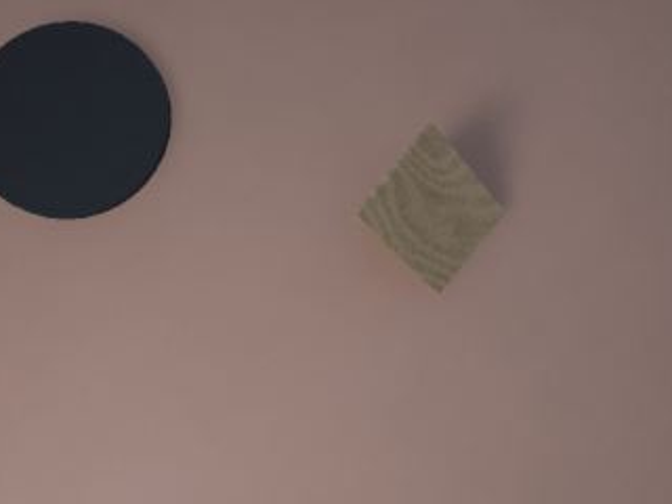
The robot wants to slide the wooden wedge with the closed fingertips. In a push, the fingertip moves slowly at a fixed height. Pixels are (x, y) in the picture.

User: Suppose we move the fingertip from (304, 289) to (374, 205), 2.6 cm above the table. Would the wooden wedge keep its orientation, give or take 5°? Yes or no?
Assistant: No
